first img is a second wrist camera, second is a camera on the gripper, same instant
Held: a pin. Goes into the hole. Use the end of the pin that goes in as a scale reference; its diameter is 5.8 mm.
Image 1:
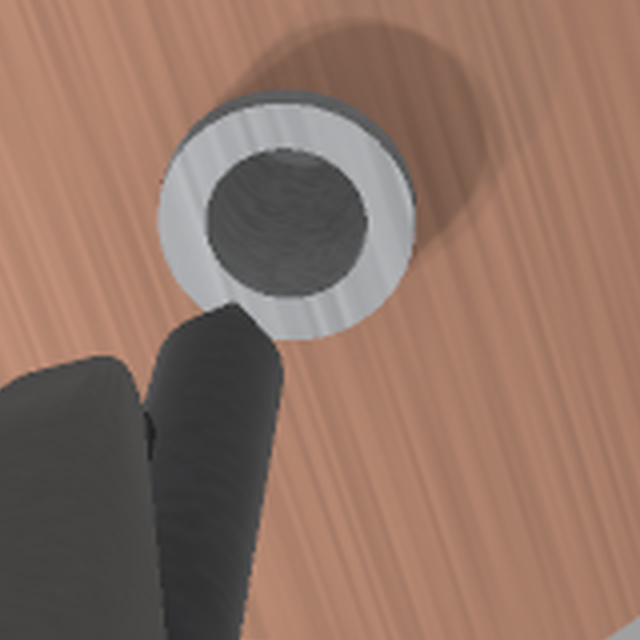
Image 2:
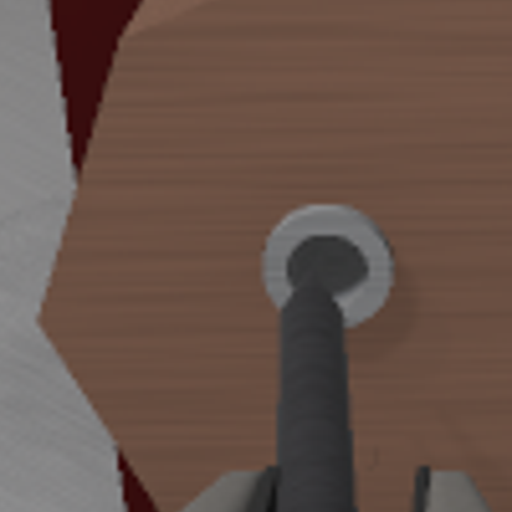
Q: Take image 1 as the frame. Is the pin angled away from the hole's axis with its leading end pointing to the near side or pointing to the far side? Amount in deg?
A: Far side, 5 degrees
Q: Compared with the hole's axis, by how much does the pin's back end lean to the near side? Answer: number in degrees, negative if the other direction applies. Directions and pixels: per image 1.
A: 5
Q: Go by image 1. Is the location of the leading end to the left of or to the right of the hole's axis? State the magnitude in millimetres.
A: Left, 1.8 mm
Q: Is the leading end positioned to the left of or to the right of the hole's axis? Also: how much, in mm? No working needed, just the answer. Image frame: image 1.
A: Left, 1.8 mm
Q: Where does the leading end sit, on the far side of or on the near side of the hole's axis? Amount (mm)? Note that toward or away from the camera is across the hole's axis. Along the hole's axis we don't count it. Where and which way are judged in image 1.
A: Far side, 2.1 mm
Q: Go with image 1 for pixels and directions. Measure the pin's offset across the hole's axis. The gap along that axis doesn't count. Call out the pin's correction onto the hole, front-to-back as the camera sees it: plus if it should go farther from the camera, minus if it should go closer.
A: -2.1 mm
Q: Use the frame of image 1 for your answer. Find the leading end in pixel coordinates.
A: (233, 310)
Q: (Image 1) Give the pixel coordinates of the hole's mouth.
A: (286, 224)
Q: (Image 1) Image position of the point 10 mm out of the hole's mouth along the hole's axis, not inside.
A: (272, 308)
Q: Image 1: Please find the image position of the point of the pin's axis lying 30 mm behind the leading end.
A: (176, 567)
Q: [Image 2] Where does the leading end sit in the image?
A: (310, 276)
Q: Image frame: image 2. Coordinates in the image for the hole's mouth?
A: (327, 271)
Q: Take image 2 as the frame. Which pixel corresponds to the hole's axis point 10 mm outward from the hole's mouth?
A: (320, 318)
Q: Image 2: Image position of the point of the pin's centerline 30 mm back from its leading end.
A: (315, 453)
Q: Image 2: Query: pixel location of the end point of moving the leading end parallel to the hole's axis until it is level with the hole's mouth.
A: (315, 248)
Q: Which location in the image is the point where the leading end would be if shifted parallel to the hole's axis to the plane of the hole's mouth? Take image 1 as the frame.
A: (243, 256)
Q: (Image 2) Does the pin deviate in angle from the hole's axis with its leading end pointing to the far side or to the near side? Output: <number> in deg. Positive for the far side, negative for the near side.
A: -1
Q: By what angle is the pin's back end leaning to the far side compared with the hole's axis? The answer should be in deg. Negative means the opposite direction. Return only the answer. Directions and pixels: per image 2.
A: 1
